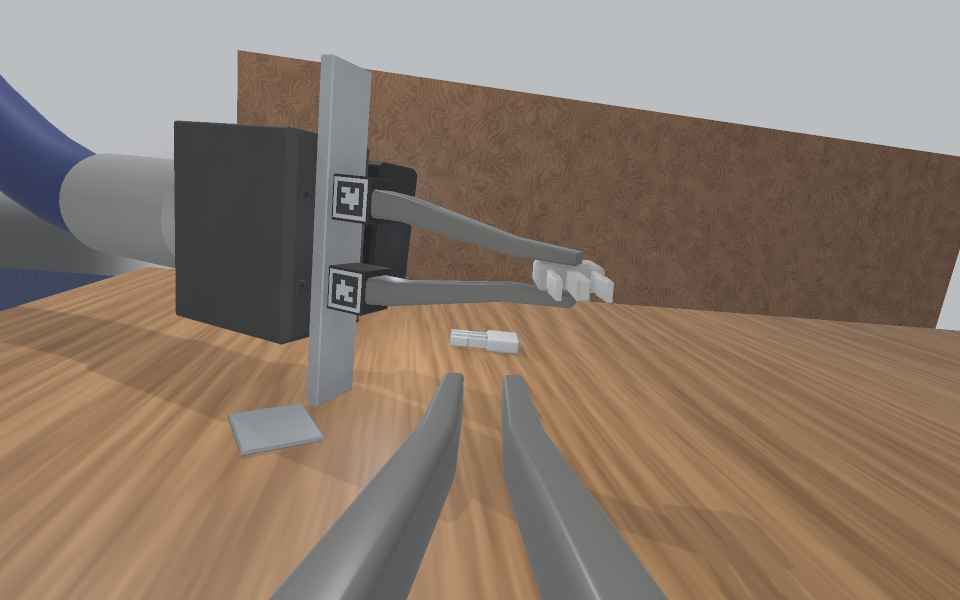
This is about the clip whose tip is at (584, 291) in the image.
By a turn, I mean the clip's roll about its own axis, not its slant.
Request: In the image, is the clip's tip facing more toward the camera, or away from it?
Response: Toward
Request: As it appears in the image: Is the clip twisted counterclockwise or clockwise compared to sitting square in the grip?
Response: Counterclockwise
